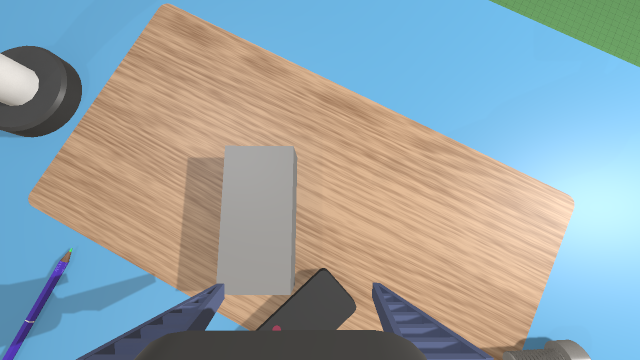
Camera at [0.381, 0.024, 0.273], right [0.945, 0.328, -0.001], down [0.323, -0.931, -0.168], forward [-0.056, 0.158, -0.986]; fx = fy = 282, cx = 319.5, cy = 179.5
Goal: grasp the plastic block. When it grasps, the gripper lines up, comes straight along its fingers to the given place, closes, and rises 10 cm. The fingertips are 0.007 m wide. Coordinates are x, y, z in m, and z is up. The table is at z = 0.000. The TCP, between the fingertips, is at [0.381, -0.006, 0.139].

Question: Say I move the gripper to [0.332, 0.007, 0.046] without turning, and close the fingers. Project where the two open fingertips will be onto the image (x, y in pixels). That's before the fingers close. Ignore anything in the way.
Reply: [213, 228] and [297, 227]

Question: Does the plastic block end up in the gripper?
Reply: No
